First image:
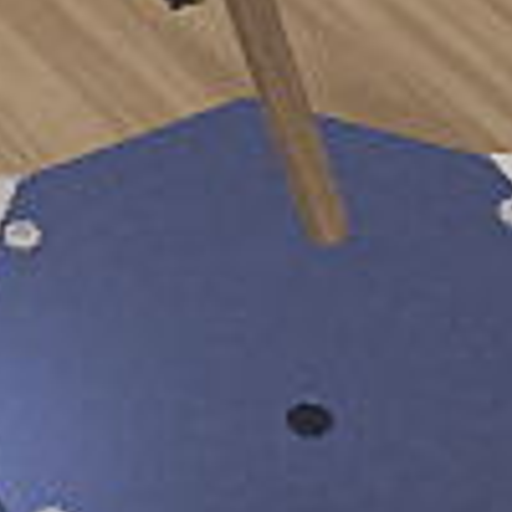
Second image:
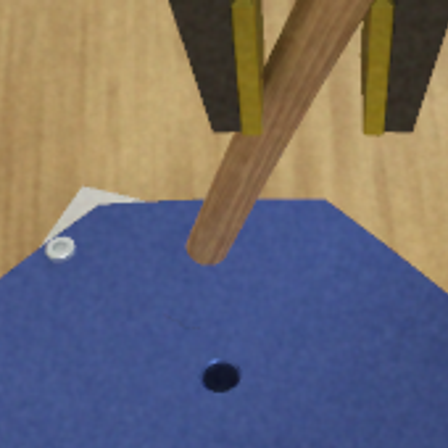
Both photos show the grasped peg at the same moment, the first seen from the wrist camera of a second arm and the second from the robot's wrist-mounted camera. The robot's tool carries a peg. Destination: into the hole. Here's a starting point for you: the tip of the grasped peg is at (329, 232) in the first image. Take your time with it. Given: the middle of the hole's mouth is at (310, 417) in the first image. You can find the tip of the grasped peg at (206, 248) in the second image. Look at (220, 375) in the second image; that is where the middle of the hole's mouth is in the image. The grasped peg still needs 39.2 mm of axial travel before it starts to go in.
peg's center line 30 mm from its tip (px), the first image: (270, 60)
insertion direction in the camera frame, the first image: [-0.09, 0.67, 0.74]
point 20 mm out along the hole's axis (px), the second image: (210, 309)
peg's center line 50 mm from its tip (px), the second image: (298, 66)
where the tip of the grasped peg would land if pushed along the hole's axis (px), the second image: (227, 389)
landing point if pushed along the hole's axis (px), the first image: (292, 406)
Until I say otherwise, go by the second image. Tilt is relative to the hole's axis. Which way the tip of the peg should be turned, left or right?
It should be turned to the right.
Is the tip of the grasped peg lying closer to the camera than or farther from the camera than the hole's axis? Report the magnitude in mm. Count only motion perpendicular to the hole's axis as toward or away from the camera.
closer, 3 mm
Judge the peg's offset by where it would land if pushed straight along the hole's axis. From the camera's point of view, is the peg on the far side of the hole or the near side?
The near side
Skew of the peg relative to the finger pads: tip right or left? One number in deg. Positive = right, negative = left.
-14.7
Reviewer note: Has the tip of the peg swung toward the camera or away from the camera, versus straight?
The tip has swung 18.2° away from the camera.
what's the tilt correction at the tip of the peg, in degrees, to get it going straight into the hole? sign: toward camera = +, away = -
+18.2°
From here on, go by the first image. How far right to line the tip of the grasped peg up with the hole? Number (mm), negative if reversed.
3
